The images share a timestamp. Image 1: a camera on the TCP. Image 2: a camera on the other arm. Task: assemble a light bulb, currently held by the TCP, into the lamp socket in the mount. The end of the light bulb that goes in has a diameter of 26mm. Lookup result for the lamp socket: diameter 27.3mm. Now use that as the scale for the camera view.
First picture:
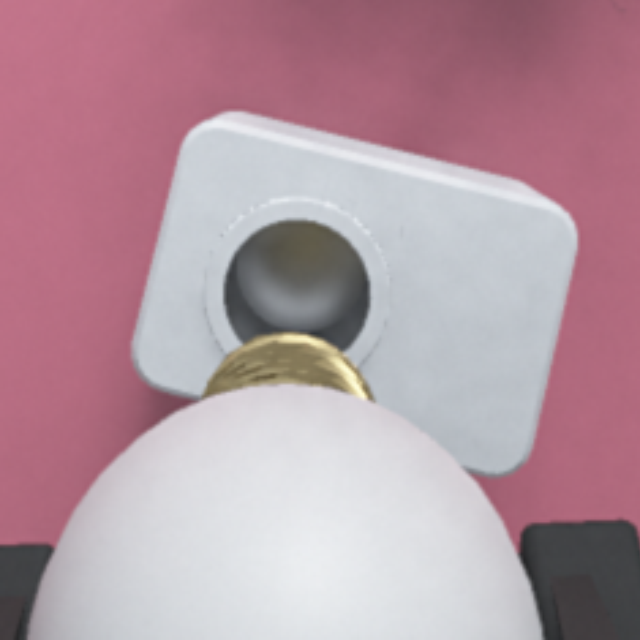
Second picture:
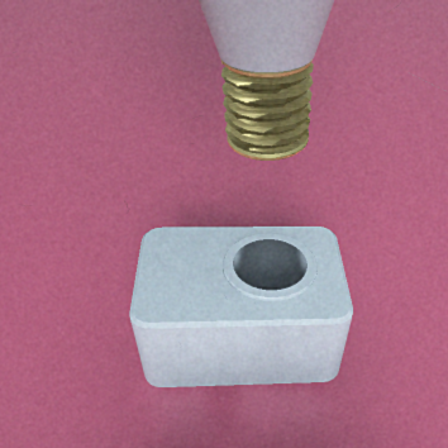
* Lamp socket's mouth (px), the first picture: (296, 293)
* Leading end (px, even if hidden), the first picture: (287, 422)
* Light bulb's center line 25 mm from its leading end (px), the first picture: (286, 504)
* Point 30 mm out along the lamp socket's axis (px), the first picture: (290, 337)
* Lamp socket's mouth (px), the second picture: (270, 263)
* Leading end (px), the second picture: (267, 140)
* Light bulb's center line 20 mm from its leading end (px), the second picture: (267, 74)
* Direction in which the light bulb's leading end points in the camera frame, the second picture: [0.00, 0.68, 0.73]
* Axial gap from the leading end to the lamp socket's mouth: 45.2 mm
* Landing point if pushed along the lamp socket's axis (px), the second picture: (263, 250)
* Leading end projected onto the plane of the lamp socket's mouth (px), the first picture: (298, 336)

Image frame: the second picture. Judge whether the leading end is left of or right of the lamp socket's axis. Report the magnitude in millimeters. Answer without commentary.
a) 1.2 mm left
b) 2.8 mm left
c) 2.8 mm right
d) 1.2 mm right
b

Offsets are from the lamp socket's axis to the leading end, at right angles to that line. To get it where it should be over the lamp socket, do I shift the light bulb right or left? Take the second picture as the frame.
right

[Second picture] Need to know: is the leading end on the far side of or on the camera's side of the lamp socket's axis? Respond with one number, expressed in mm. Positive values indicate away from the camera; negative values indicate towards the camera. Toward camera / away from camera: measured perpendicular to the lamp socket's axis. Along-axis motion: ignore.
7.2

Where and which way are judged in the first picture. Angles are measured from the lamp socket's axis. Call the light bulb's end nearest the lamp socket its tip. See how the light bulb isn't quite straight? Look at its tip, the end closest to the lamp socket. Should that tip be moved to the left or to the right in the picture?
Right
